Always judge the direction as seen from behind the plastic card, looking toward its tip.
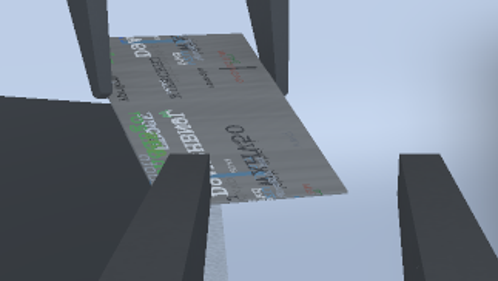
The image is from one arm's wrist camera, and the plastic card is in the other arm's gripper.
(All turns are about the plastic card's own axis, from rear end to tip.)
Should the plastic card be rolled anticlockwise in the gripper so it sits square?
Yes
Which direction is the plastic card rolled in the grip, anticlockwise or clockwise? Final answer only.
Clockwise
